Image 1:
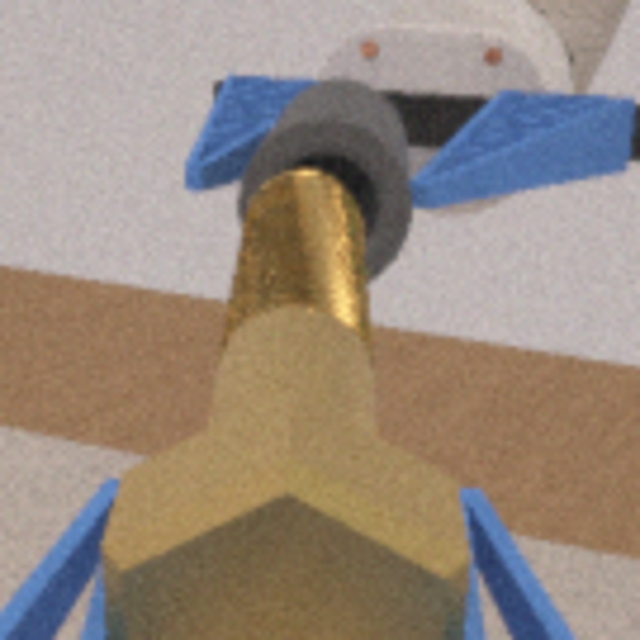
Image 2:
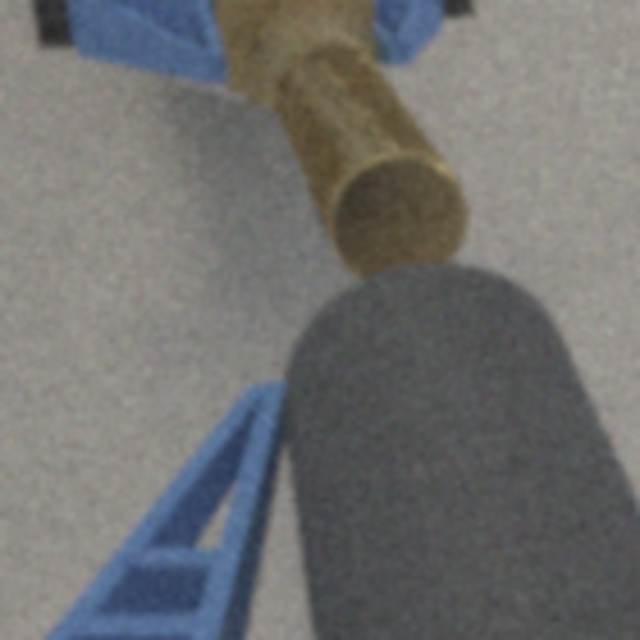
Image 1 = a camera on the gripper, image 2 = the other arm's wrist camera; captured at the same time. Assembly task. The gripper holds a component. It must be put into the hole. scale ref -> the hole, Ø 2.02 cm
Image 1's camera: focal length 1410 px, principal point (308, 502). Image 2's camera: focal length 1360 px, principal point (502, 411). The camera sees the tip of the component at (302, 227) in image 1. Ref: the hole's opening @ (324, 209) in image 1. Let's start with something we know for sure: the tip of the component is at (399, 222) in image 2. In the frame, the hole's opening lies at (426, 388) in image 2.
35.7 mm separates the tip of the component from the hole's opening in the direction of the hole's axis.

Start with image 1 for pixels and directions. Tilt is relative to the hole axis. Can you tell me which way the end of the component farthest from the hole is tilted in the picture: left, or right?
Right

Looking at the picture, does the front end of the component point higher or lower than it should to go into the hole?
higher

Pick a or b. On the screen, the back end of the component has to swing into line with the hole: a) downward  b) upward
b

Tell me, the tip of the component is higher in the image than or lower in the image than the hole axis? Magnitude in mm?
3 mm higher

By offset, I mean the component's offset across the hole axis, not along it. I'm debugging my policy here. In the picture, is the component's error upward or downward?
Upward
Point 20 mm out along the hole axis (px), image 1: (320, 228)
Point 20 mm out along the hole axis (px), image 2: (400, 301)
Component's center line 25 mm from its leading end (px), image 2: (368, 165)
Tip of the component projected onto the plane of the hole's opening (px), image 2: (445, 365)
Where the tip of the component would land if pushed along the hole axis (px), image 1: (313, 193)

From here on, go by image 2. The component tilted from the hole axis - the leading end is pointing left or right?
Right

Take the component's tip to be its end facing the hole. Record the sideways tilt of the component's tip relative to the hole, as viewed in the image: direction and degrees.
Right, 4°

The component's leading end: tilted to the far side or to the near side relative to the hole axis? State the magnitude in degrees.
6° to the near side

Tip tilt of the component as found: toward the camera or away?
As found, the tip is tilted 6° toward the camera.
